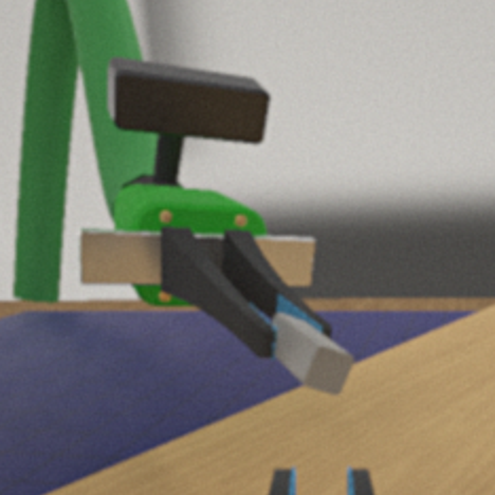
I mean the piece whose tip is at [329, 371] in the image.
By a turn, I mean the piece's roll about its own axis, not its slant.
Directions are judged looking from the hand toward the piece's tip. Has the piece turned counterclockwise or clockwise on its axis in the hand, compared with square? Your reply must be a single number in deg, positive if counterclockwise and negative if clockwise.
19

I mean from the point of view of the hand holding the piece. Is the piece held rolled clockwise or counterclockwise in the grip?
counterclockwise

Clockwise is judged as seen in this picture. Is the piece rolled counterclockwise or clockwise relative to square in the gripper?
clockwise

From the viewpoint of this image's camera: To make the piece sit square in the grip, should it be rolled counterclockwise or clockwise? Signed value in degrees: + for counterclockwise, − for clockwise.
19
